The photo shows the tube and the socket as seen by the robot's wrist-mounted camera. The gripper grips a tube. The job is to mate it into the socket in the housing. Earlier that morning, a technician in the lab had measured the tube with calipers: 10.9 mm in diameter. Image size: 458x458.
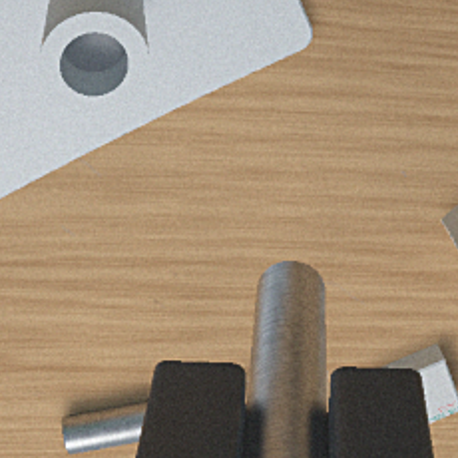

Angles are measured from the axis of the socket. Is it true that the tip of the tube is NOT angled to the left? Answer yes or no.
yes
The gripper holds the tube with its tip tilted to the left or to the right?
The tip is tilted to the right.
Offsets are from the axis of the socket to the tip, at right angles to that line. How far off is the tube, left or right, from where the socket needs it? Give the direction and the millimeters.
25.4 mm right
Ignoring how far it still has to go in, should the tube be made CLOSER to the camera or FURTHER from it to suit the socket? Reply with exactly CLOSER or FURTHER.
CLOSER
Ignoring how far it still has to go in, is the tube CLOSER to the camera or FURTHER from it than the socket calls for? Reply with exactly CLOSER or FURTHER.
FURTHER
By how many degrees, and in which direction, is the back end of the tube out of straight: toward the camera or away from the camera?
5°, toward the camera
